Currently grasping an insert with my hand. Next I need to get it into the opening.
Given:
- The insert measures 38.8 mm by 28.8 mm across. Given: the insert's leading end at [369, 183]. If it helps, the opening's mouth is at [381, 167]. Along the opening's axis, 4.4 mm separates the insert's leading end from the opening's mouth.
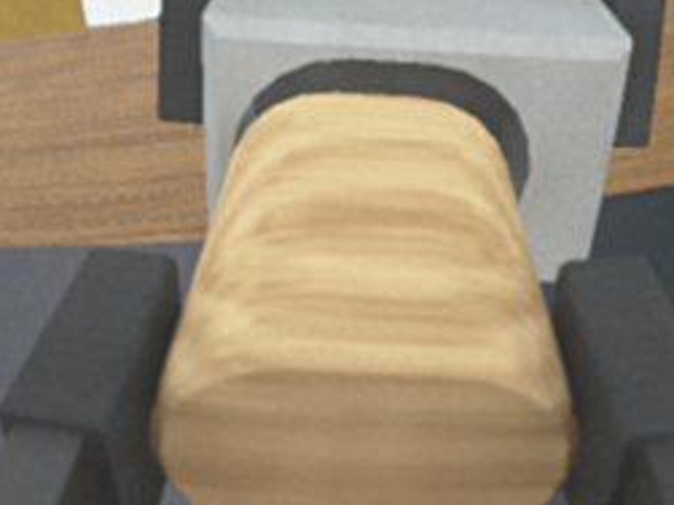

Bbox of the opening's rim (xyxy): [233, 59, 529, 260]
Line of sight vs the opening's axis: 30 degrees
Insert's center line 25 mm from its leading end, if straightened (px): [366, 295]
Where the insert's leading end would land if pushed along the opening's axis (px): [369, 168]
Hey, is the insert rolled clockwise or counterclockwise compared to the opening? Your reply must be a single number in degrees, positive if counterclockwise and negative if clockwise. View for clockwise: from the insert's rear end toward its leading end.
0
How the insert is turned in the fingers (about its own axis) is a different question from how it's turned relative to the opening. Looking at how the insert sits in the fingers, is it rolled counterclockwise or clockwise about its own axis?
Clockwise
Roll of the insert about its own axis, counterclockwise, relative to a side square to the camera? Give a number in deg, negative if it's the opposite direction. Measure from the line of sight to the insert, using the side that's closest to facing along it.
-3
